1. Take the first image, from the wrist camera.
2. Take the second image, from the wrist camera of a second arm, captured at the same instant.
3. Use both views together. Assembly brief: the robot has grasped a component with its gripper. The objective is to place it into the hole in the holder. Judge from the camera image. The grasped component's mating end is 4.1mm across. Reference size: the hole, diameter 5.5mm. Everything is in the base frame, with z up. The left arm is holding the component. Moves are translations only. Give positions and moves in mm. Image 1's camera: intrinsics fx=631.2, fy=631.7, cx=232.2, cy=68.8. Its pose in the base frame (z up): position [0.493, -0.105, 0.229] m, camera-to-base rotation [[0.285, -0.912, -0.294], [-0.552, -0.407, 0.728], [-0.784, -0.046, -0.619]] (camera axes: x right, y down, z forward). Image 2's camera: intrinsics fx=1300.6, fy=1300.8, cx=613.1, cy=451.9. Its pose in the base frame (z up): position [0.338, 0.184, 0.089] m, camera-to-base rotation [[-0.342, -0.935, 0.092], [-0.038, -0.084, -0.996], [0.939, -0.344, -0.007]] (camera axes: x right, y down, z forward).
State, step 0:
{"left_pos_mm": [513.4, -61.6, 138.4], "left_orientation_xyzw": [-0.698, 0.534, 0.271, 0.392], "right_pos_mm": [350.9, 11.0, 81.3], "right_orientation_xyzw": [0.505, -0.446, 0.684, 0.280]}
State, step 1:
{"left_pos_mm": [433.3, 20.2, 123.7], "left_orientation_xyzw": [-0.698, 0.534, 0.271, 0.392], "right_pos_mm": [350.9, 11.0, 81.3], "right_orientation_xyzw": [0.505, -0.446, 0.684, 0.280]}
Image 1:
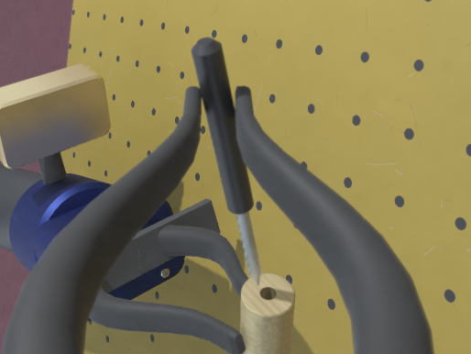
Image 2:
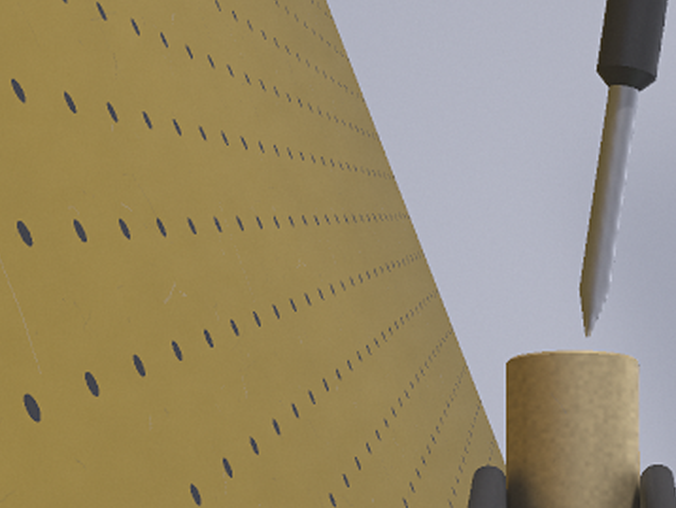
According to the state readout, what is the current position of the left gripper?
[433.3, 20.2, 123.7]
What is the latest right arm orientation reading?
[0.505, -0.446, 0.684, 0.280]
